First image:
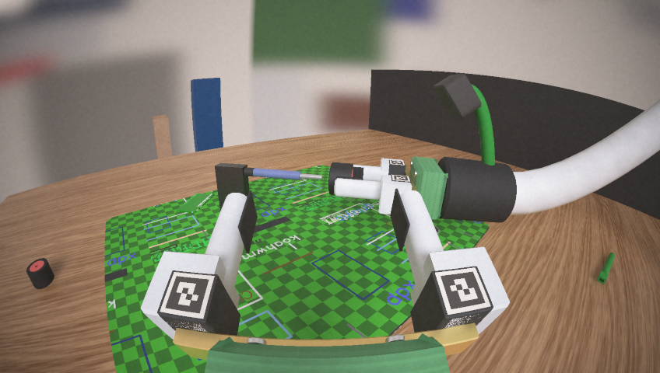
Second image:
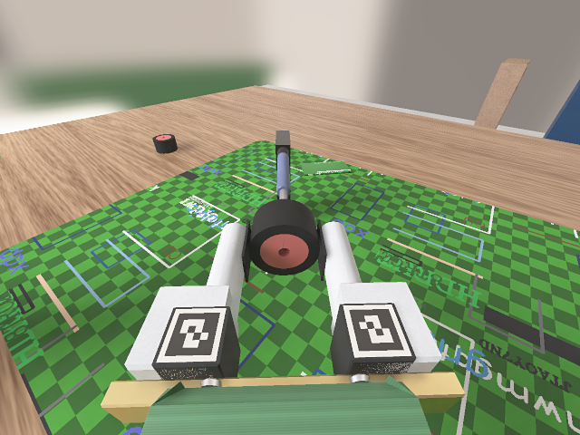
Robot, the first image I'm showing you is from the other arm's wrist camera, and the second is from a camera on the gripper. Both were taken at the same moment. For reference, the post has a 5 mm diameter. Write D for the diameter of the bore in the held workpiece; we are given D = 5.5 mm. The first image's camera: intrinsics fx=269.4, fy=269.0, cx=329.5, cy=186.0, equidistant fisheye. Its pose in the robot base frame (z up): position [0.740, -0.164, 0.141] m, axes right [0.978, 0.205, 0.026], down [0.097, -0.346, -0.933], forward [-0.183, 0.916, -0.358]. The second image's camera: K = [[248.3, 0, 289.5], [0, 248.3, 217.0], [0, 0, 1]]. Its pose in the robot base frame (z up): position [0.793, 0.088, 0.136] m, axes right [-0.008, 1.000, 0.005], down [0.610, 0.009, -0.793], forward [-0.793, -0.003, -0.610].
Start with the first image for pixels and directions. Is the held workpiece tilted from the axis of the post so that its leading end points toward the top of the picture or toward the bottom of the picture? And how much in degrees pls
0.0°

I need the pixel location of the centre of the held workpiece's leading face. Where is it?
(331,178)

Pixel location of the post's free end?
(322,177)

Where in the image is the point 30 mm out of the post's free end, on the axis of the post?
(352,180)

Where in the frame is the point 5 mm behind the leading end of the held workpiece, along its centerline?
(336,178)

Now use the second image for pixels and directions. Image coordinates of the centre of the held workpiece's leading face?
(283,224)

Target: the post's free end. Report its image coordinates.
(283,213)

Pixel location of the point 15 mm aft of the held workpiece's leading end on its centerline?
(284,243)

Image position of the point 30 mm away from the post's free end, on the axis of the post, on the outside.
(284,252)

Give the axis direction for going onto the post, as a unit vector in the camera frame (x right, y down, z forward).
[-0.03, -0.61, 0.79]

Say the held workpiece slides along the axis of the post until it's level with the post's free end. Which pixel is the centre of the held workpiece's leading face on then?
(283,213)

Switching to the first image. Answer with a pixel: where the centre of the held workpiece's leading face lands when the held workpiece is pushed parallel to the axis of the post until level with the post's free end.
(322,177)
